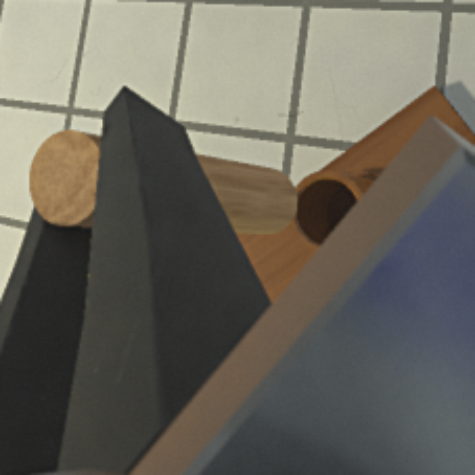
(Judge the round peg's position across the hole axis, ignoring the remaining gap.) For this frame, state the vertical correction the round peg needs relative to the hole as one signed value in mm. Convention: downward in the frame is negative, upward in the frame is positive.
-1.2 mm

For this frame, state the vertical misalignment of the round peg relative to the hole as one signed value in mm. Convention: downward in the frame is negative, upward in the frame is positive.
+1.2 mm
